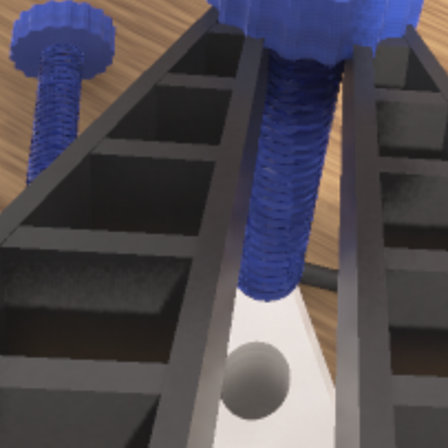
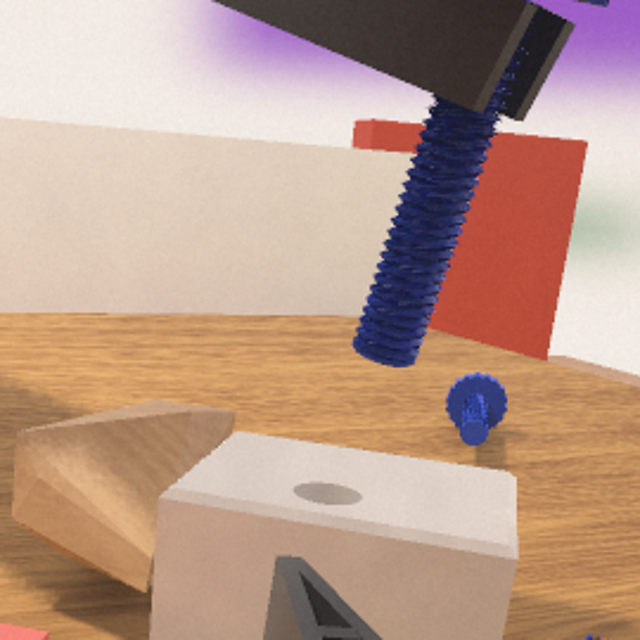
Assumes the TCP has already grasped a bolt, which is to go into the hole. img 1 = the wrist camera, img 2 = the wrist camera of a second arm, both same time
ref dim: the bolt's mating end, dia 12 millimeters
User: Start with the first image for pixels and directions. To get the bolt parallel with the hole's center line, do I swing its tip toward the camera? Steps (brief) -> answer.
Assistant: If it were straight, the bolt would be seen about 22° from end-on
It's seen about 36° from end-on
Its back end leans 36 - 22 = 14° away from the camera, so its tip points toward the camera
Answer: No
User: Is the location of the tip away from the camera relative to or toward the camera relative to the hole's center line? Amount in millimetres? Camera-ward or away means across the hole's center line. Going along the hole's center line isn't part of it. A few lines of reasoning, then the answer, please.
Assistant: The first image: tip at [266, 271], hole at [254, 379]
The second image: tip at [383, 353], hole at [327, 493]
Let g be the gap along the axis, d the offset away from the first image's camera, and s the offset to the right in the first image
s ≈ 1.2 mm
In the first image it looks 15.9 mm out along the axis: 0.27 g + 0.96 d - 0.01 s = 15.9
In the second image it looks 25.8 mm out along the axis: 0.95 g - 0.15 d - 0.27 s = 25.8
Solving: g = 28.8 mm, d = 8.5 mm
Answer: Away, 8.5 mm
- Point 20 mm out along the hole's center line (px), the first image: [256, 342]
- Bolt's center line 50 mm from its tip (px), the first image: [305, 44]
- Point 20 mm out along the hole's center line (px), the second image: [339, 392]
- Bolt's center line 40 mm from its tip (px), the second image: [461, 120]
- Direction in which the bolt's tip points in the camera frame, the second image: [-0.20, 0.84, 0.50]
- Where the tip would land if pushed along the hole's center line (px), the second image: [362, 506]
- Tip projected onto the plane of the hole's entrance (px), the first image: [263, 331]
